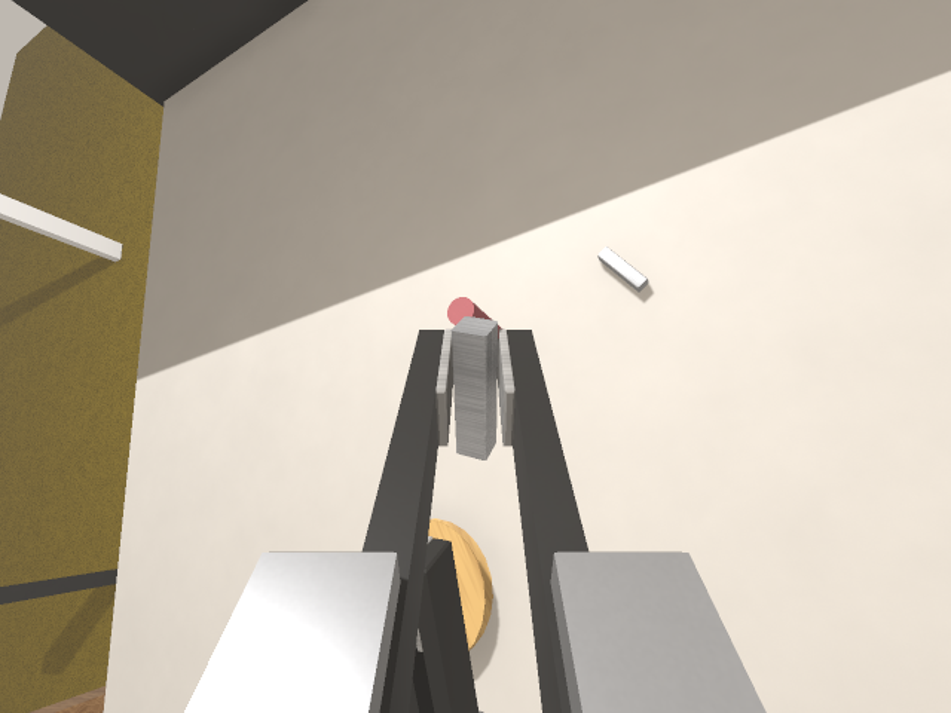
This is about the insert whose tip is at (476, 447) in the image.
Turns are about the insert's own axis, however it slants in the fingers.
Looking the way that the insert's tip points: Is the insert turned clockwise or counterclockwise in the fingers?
Clockwise
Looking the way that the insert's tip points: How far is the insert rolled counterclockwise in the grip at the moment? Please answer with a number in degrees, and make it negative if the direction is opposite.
-22
